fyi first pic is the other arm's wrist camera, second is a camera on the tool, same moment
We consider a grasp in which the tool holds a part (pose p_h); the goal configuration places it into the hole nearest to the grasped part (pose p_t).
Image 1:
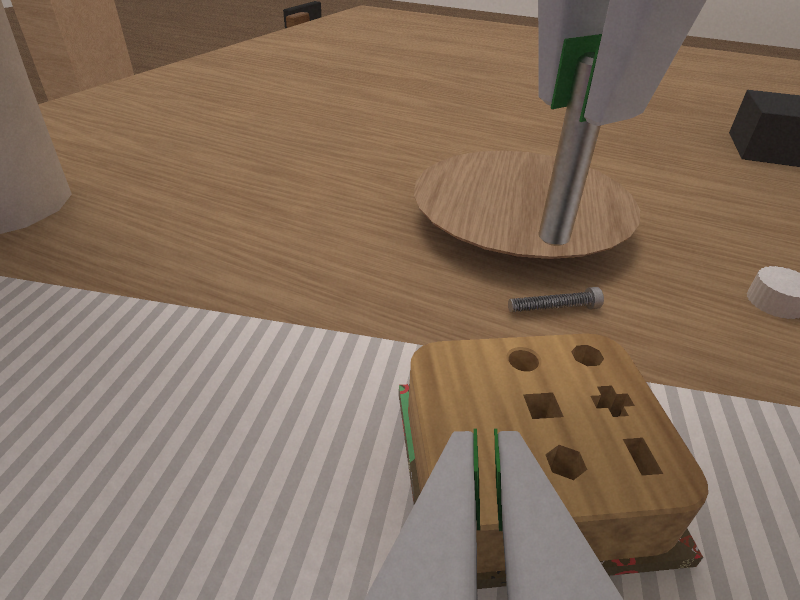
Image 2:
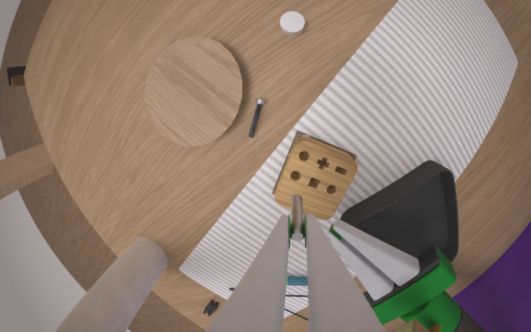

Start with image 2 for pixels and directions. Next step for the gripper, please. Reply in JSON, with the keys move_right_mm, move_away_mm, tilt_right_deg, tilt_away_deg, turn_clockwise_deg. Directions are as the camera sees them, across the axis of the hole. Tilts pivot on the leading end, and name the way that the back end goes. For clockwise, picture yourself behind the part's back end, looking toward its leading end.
{"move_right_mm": -0.4, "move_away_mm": -0.2, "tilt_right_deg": 0, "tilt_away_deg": 0, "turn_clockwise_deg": 0}
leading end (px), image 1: [553, 239]
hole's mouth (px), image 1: [524, 359]
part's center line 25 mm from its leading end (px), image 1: [576, 146]
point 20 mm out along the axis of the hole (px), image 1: [536, 308]
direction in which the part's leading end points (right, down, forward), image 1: [-0.03, 0.78, 0.62]
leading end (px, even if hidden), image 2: [296, 198]
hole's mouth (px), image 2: [295, 176]
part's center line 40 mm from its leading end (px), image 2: [297, 231]
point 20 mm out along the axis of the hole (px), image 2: [295, 185]
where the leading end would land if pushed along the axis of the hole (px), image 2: [296, 176]
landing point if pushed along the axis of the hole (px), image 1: [524, 360]

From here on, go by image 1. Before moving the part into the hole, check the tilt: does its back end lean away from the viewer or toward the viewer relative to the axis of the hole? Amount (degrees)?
0 deg
